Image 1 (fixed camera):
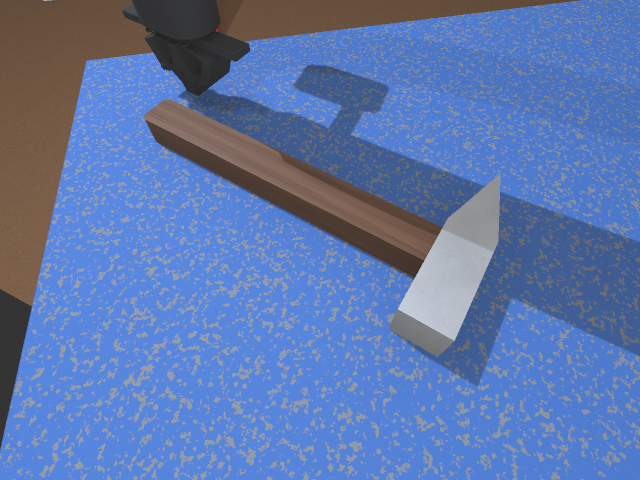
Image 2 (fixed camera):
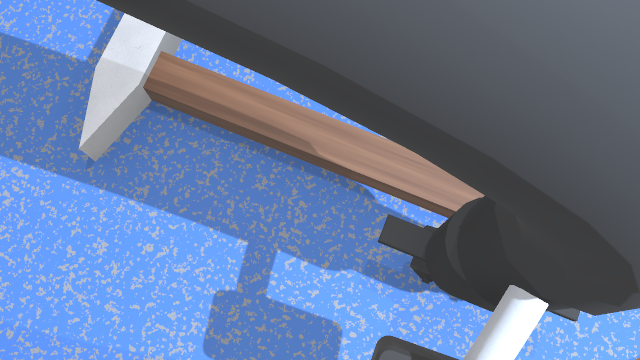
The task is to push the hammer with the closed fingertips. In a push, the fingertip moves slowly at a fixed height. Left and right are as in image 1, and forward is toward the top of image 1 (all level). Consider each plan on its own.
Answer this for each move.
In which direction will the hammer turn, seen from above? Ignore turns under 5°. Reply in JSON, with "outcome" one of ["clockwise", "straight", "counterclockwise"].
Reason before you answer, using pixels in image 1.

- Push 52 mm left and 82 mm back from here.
Center of mass: (428, 255)
Path: (201, 86) to (107, 159)
Looking along the push, its line passes 220 mm right of the center of mass.
Pushing on the right turns it counterclockwise.
Answer: {"outcome": "counterclockwise"}

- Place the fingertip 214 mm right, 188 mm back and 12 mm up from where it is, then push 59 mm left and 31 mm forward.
Center of mass: (428, 255)
Path: (550, 292) to (425, 241)
Looking along the push, its line passes 1 mm right of the center of mass.
That leaves almost no lever to turn it.
Answer: {"outcome": "straight"}

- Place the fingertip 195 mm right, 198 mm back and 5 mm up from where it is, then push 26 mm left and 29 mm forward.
Center of mass: (428, 255)
Path: (510, 315) to (448, 265)
Looking along the push, its line passes 1 mm right of the center of mass.
That leaves almost no lever to turn it.
Answer: {"outcome": "straight"}

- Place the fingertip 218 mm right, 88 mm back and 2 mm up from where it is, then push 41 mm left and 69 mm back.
Center of mass: (428, 255)
Path: (498, 162) to (458, 249)
Looking along the push, its line passes 14 mm left of the center of mass.
Pushing on the left turns it clockwise.
Answer: {"outcome": "clockwise"}

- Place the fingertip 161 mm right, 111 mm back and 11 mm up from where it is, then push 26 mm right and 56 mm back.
Center of mass: (428, 255)
Path: (421, 179) to (485, 257)
Looking along the push, its line passes 22 mm left of the center of mass.
Pushing on the left turns it clockwise.
Answer: {"outcome": "clockwise"}

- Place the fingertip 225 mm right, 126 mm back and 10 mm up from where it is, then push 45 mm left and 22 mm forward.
Center of mass: (428, 255)
Path: (531, 199) to (449, 172)
Looking along the push, its line passes 59 mm right of the center of mass.
Pushing on the right turns it counterclockwise.
Answer: {"outcome": "counterclockwise"}

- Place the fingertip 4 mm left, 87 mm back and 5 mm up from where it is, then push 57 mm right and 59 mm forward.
Center of mass: (428, 255)
Path: (171, 159) to (262, 102)
Looking along the push, its line passes 168 mm left of the center of mass.
Pushing on the left turns it clockwise.
Answer: {"outcome": "clockwise"}

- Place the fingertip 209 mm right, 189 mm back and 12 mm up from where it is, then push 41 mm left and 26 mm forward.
Center of mass: (428, 255)
Path: (540, 293) to (449, 249)
Looking along the push, its line passes 2 mm right of the center of mass.
That leaves almost no lever to turn it.
Answer: {"outcome": "straight"}
